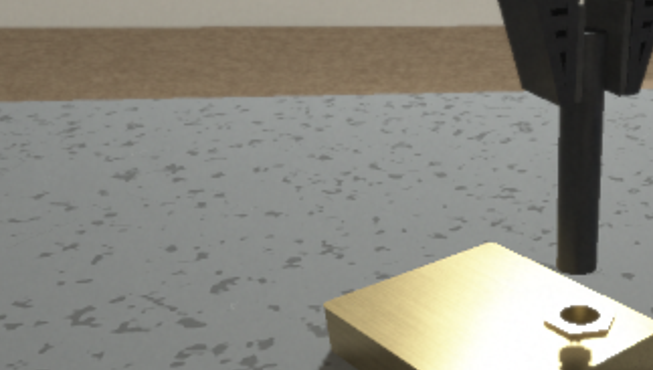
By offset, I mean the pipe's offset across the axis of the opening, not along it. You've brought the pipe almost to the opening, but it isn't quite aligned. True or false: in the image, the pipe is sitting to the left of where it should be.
True
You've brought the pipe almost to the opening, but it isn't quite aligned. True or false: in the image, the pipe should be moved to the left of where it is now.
False
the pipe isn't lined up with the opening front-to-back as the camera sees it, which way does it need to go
forward, toward the camera
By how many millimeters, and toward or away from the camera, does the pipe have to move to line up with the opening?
2 mm toward the camera.
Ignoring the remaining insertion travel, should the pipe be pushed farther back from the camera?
No.
